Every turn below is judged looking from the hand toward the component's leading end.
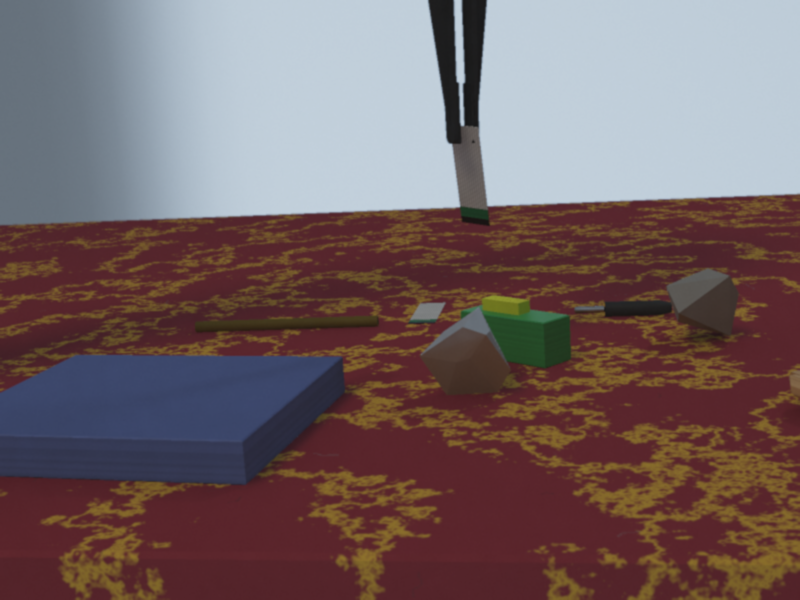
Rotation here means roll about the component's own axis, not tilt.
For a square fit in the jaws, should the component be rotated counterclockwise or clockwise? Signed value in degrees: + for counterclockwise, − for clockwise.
-34
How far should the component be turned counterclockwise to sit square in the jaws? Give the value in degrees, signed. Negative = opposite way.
-34
